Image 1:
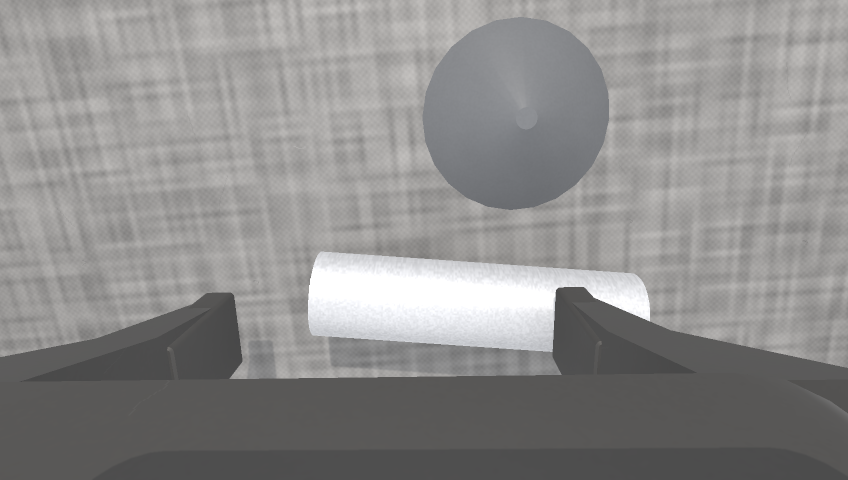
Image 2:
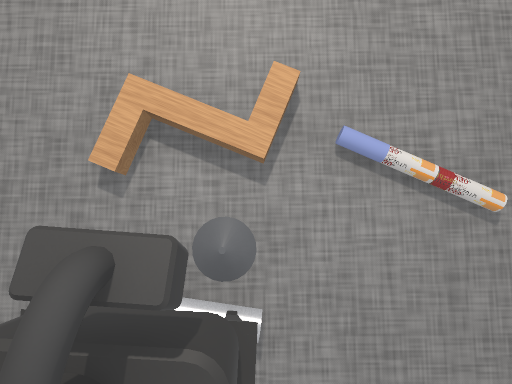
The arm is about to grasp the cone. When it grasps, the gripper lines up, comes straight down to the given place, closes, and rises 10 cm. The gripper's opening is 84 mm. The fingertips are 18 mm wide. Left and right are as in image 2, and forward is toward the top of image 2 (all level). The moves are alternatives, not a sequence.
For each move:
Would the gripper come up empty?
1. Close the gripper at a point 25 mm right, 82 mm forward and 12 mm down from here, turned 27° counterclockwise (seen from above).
Yes.
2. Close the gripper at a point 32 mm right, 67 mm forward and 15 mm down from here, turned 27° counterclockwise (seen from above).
Yes.
